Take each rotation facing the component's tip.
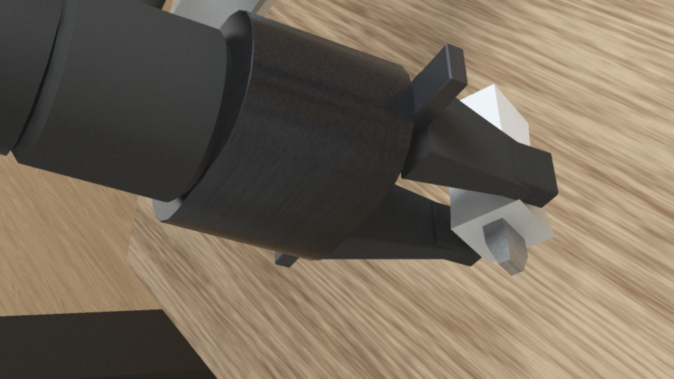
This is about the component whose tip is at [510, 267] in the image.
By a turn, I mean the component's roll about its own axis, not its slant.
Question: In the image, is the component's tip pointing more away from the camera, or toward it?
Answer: Toward
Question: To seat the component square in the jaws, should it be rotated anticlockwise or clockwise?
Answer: Anticlockwise
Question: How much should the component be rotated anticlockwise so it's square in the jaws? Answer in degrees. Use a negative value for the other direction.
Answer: 27.1
